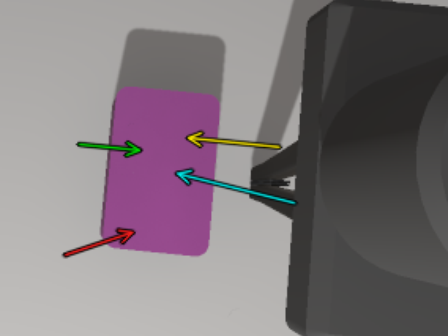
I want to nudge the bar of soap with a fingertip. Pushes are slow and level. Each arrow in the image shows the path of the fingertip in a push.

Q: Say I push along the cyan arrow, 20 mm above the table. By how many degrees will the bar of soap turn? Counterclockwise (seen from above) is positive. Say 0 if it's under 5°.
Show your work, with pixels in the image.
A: The push goes from (294, 203) to (178, 173).
In the image, it goes mostly left.
The center of mass is at (158, 171).
The push's line passes through the center of mass.
Pushing left, through the center of mass, slides it with almost no turn.
Answer: 0
